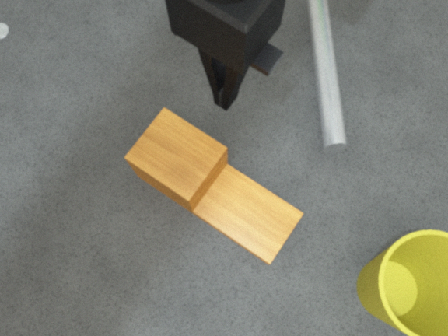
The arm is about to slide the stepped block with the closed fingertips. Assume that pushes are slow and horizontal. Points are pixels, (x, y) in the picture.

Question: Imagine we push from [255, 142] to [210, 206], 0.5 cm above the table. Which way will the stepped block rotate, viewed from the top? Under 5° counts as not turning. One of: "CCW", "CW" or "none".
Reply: CW
